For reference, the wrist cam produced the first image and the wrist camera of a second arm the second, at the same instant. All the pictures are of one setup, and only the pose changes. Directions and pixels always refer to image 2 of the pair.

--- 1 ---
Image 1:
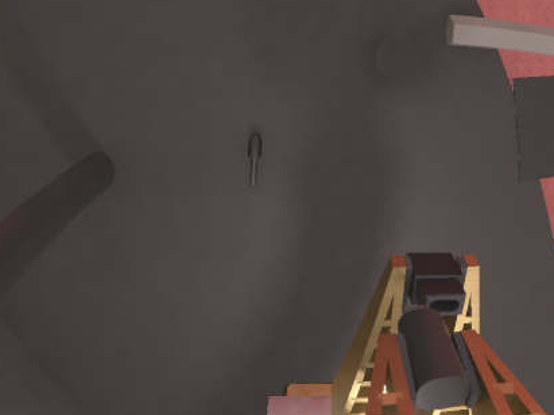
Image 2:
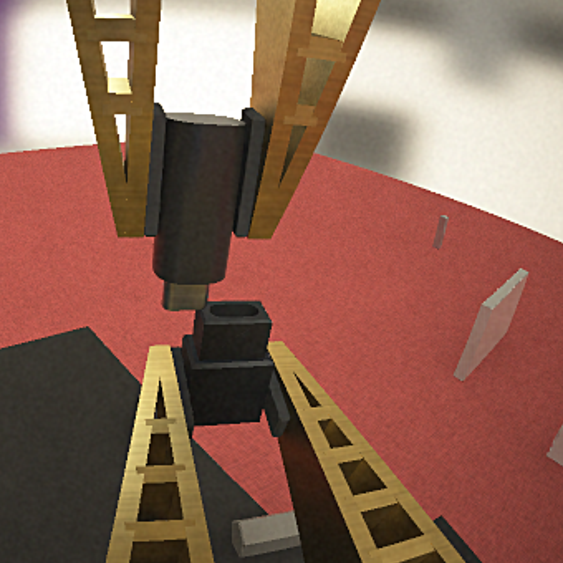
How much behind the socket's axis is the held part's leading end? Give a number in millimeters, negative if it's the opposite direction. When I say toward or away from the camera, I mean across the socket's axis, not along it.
-2.6

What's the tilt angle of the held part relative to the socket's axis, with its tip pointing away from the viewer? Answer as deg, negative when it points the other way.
0

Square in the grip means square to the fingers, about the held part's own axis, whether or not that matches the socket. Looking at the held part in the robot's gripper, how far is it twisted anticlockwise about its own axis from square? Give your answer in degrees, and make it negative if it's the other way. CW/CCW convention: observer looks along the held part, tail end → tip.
+5

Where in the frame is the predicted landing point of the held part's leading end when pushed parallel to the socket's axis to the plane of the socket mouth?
[183, 311]

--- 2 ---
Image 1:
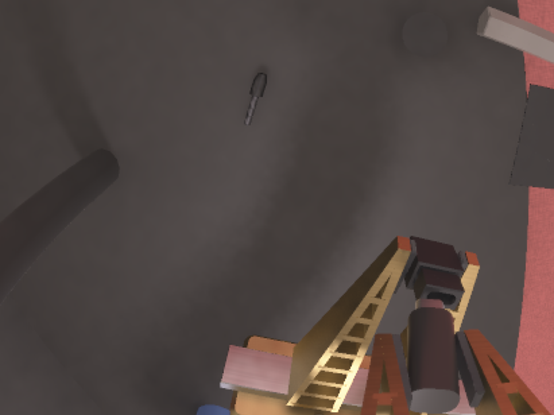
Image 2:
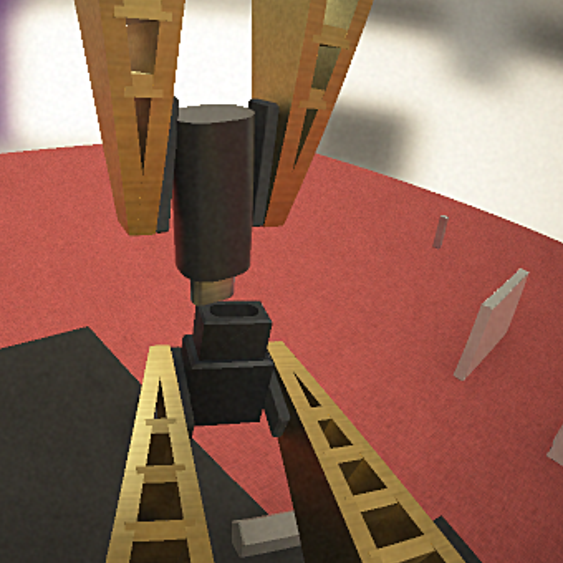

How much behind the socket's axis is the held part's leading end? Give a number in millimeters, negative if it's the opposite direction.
-1.4

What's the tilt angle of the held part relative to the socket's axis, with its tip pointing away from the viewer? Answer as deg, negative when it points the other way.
+7

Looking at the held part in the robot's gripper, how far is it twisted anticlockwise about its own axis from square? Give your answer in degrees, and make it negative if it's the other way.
0

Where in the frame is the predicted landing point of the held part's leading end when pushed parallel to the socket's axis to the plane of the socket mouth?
[210, 311]

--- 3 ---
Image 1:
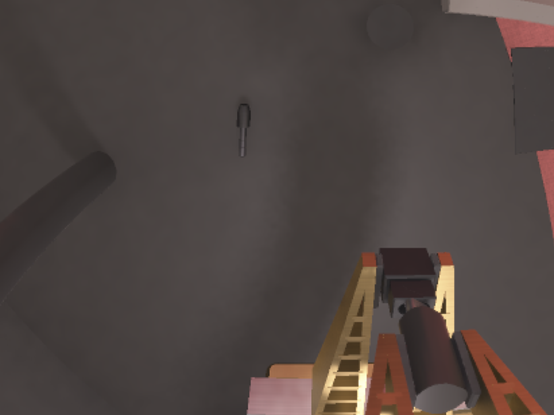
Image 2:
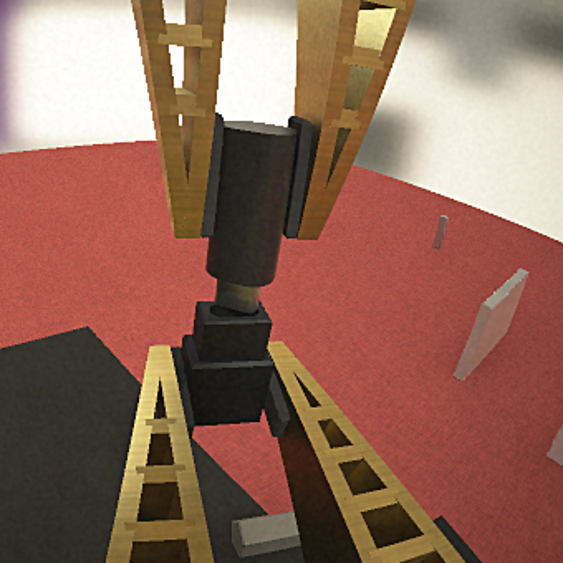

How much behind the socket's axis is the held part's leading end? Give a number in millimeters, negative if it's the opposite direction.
+1.5

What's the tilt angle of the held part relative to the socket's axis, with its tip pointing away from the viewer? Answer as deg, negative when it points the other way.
0

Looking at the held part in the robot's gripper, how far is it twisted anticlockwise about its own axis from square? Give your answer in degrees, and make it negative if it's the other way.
-32

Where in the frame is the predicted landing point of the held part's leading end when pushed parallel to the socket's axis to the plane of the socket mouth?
[235, 306]

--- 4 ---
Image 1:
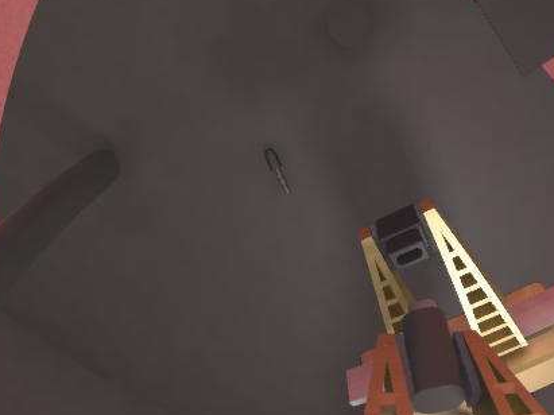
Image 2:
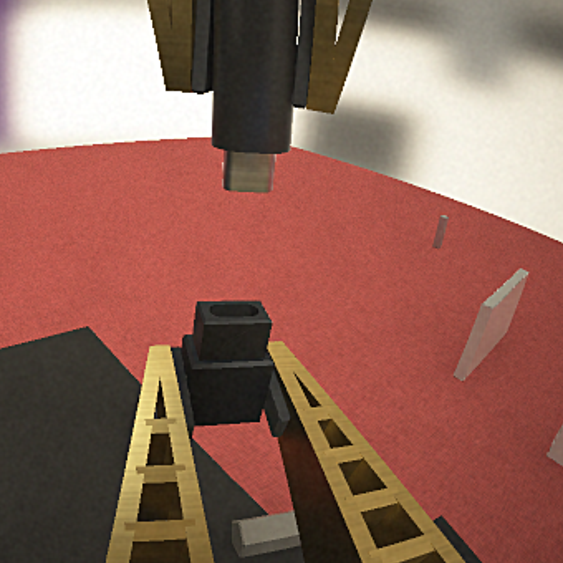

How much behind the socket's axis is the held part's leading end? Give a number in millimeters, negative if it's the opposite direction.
-1.4

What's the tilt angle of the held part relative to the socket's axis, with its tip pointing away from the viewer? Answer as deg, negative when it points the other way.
+2

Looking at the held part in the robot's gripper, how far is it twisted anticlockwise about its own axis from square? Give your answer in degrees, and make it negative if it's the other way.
+16

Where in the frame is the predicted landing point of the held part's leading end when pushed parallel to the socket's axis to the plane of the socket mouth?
[230, 313]
